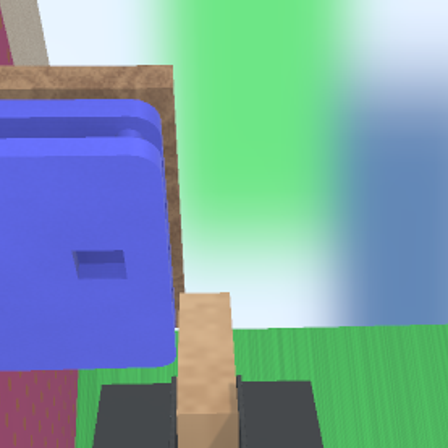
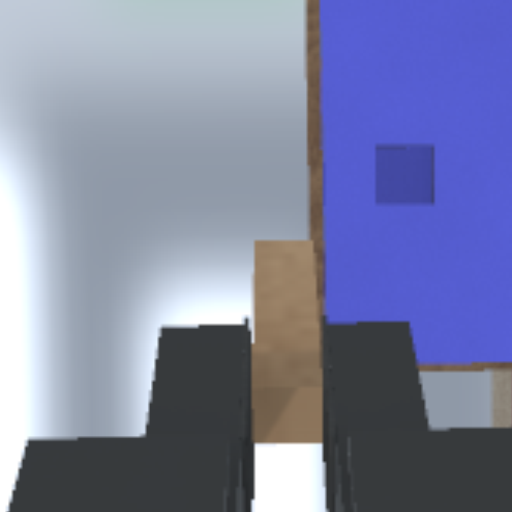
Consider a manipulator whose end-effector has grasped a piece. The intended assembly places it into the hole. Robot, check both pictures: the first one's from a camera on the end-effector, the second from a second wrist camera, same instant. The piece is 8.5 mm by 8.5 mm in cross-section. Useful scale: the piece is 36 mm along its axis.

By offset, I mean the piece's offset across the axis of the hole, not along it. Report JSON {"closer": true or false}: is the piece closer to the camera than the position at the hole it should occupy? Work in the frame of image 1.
{"closer": true}
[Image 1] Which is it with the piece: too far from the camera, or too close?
Too close to the camera, 15.9 mm.
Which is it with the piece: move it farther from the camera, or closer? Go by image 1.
Move it farther from the camera, 15.9 mm.
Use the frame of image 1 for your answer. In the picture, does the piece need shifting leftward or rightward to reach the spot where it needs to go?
It needs shifting leftward.
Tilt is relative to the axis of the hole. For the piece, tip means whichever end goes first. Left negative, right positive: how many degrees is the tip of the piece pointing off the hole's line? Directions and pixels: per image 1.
2°
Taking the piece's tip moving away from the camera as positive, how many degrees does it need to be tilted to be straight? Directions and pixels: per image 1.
-30°
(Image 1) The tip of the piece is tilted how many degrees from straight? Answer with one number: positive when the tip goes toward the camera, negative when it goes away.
-30°
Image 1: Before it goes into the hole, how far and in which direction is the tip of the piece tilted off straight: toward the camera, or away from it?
30° away from the camera
